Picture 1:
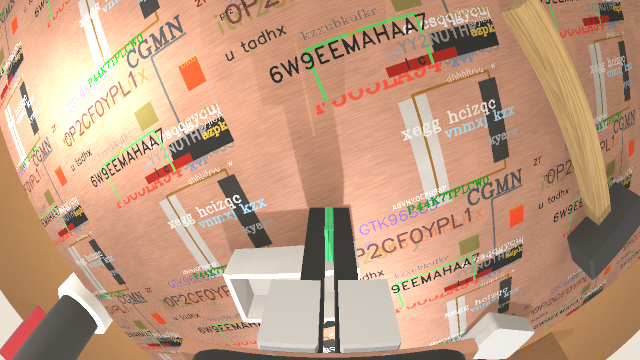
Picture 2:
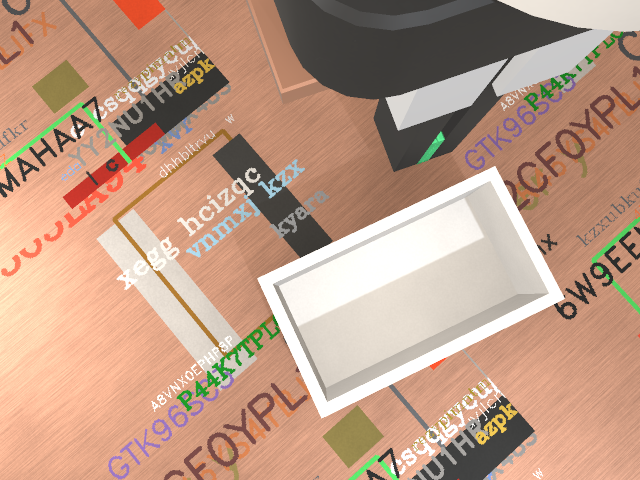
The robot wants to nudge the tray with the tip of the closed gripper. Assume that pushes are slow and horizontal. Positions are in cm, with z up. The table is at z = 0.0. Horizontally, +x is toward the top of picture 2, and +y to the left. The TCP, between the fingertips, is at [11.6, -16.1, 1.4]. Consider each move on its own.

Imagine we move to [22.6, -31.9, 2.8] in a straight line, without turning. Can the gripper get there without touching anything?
Yes.

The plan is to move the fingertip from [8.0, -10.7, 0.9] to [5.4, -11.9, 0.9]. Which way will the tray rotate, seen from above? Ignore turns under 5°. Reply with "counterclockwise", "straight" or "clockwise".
counterclockwise

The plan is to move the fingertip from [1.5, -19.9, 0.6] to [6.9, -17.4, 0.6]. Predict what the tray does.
It slides, and turns counterclockwise by about 30° (seen from above).

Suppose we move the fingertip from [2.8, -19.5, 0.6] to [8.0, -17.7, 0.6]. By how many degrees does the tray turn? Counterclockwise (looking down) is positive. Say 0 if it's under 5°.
45

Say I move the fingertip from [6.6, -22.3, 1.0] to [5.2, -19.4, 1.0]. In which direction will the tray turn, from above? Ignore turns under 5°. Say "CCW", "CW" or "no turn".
CW

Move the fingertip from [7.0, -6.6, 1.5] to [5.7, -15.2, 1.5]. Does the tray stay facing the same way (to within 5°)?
No

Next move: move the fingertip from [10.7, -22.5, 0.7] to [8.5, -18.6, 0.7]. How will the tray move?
It slides along with almost no turn.

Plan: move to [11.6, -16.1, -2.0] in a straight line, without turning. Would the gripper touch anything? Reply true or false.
true

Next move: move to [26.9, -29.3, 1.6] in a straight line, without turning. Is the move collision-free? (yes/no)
no
